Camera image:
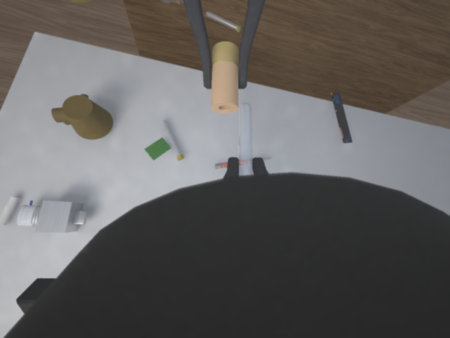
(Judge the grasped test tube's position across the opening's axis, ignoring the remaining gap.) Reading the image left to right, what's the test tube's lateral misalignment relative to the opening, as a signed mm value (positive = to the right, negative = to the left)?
+14.8 mm
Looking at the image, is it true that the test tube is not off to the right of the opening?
No
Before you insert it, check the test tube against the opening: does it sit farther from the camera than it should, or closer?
Closer
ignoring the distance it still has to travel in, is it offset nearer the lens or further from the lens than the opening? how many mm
nearer the lens, 19.2 mm
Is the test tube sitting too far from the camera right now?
No
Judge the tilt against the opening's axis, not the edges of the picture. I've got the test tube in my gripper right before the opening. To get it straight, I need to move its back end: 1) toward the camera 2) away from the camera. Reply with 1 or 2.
2
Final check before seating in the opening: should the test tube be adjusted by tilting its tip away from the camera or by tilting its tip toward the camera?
It should be adjusted by tilting its tip 12° toward the camera.
